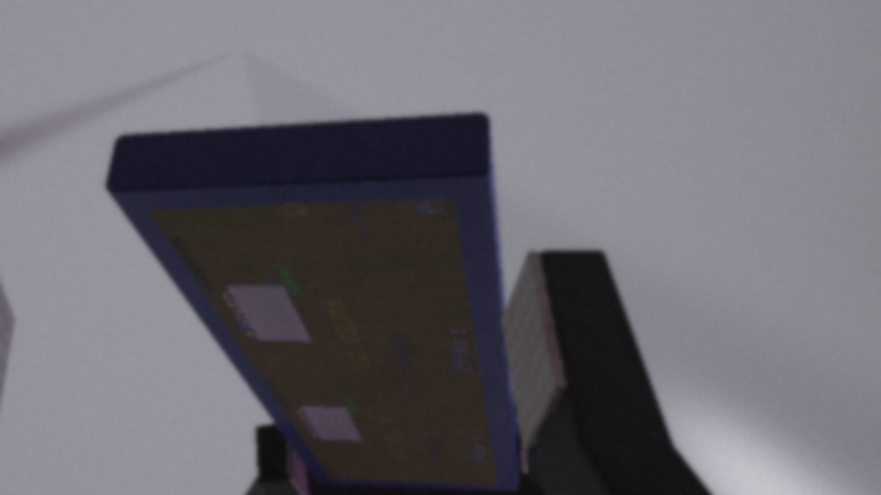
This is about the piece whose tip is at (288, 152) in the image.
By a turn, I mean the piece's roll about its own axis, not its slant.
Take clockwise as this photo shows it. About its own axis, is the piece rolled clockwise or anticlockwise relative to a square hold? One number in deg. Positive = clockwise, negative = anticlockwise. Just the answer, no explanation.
10

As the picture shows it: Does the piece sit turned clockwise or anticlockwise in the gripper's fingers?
Clockwise

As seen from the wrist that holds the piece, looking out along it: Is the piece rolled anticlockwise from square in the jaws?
Yes

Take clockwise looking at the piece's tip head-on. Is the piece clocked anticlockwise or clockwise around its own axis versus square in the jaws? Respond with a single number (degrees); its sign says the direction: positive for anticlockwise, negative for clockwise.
-10
